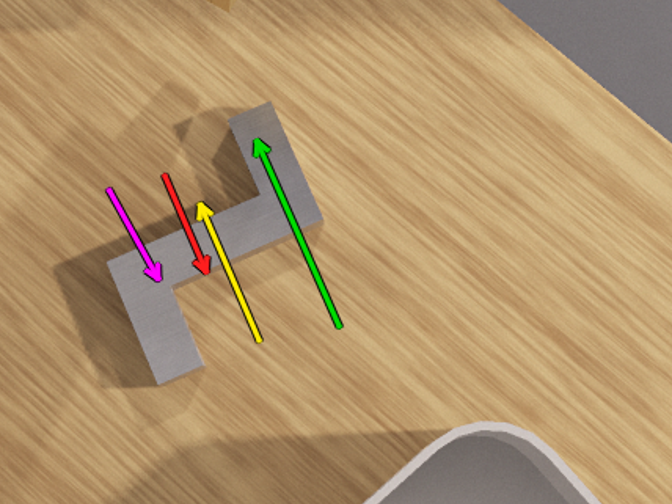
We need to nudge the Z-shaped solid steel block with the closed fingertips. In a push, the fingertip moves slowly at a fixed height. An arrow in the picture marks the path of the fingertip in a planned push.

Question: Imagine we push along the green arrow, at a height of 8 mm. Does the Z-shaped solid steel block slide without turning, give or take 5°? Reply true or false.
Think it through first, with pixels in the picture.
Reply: The push goes from [339, 326] to [257, 141].
In the picture, it goes mostly up.
The center of mass is at [216, 243].
The push's line passes right of the center of mass.
Pushing up, right of the center of mass, turns it counterclockwise.
Answer: false
